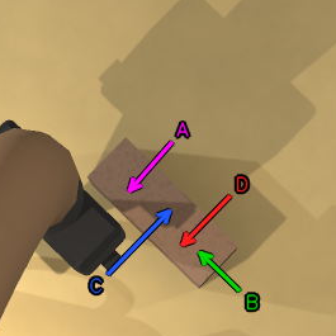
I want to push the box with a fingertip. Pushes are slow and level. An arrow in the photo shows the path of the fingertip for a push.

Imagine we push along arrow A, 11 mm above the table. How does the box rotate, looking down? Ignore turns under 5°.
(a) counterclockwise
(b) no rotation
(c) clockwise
a
